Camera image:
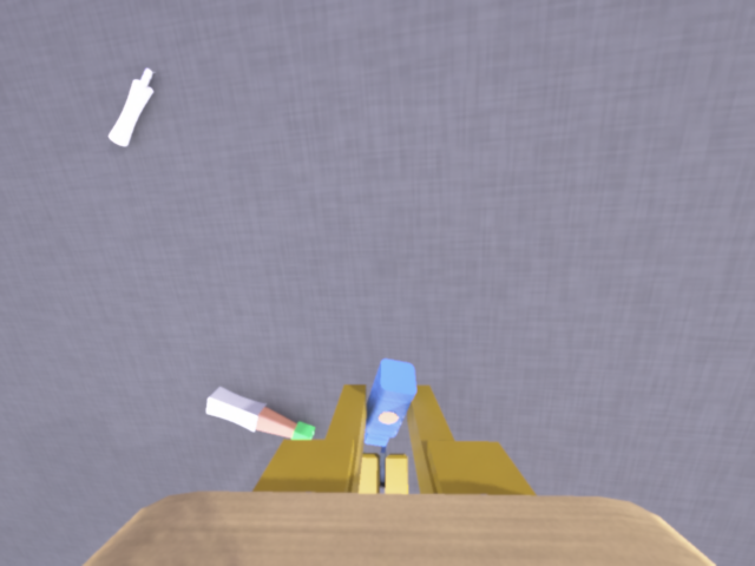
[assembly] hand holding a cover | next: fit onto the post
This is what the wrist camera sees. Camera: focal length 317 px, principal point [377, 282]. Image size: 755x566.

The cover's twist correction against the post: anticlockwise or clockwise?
The twist correction is clockwise.
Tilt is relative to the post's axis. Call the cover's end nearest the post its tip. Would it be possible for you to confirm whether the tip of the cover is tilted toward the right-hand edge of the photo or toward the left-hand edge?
It is tilted toward the left-hand edge.
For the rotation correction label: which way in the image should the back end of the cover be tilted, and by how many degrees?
Left, 13°
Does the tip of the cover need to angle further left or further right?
Further right
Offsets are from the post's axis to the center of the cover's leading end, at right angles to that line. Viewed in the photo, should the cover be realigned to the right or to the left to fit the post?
Right
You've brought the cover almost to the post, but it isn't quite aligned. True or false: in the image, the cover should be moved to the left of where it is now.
False
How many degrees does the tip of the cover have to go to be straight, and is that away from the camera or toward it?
3°, toward the camera
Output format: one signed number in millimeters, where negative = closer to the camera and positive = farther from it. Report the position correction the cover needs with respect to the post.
-1
